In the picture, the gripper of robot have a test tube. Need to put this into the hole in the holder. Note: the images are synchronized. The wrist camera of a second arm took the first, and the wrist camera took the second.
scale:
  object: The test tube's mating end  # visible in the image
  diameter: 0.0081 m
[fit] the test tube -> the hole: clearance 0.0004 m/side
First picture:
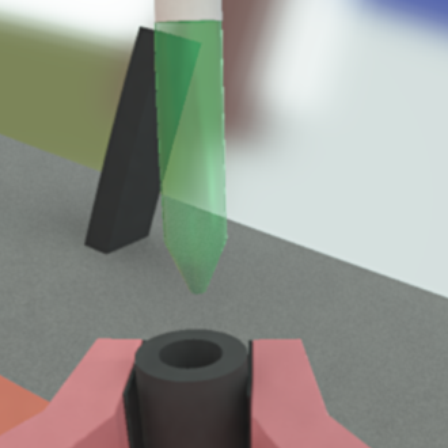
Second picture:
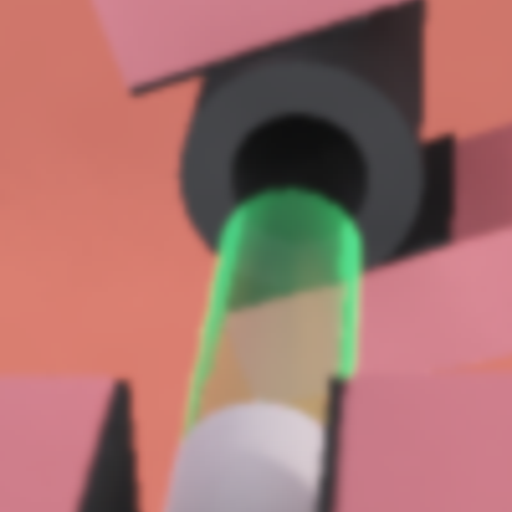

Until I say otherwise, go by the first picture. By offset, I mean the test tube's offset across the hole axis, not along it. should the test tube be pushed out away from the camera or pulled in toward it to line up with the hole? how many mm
pushed out away from the camera, 1.2 mm
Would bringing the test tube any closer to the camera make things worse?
Yes
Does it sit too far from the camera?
No.
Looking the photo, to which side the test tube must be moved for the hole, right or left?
Left
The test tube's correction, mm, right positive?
-1.4 mm
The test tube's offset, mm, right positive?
1.4 mm
